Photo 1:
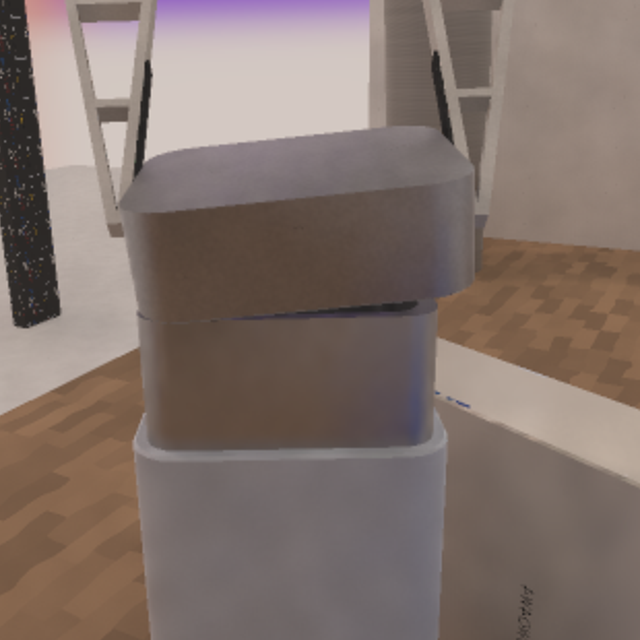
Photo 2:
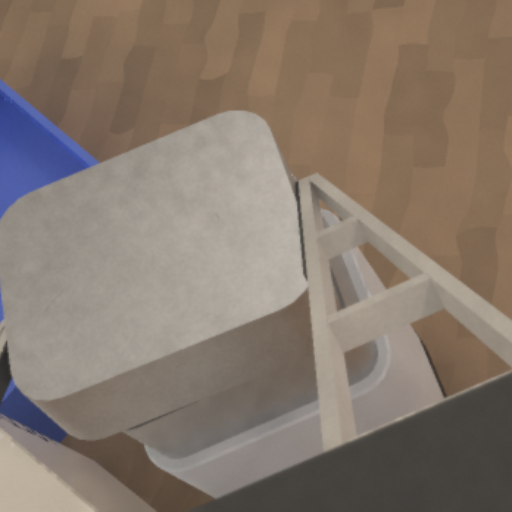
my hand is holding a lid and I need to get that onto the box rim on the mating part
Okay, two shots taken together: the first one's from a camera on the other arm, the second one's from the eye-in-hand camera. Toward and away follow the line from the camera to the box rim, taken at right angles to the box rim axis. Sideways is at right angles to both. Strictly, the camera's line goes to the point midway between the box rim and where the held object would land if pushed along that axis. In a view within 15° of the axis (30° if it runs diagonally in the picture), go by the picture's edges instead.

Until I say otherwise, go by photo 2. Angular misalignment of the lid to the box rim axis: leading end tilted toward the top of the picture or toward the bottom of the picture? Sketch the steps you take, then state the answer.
Leading end at [181, 294]
10 mm back along its center line: [162, 269]
If it were straight, that would be at [159, 275]
The difference has a component of 6.4 px toward the top of the picture
At about 5.51 px/mm, that's 6.4 / 5.51 = 1.2 mm
Its back end leans asin(1.2 / 10) = 7° that way, so its leading end points toward the bottom of the picture
Answer: down
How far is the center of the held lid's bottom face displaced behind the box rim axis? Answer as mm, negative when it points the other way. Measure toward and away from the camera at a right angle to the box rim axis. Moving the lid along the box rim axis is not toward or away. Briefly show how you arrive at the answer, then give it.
Photo 2: leading end at [181, 294], box rim at [203, 294]
Photo 1: leading end at [301, 262], box rim at [286, 284]
Let g be the gap along the axis, d the offset away from photo 2's camera, and s the offset downward in photo 2
s ≈ 2.8 mm
In photo 2 it looks 3.1 mm out along the axis: 0.51 g + 0.86 d - 0.01 s = 3.1
In photo 1 it looks 4.1 mm out along the axis: 0.96 g - 0.25 d + 0.13 s = 4.1
Solving: g = 4.2 mm, d = 1.2 mm
Answer: 1.2
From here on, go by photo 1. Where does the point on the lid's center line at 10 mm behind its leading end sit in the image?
[296, 209]
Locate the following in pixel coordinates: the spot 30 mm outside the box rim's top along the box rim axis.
[282, 118]
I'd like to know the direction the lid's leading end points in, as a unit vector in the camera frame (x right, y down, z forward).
[0.11, 0.91, 0.40]
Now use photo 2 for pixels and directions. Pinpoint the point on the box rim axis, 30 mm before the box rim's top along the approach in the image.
[137, 233]
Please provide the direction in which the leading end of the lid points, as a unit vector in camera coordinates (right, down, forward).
[0.29, 0.58, 0.76]
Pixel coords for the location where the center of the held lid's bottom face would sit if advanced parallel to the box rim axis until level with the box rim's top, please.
[189, 302]
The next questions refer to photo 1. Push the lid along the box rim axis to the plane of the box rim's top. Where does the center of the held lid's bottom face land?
[302, 284]
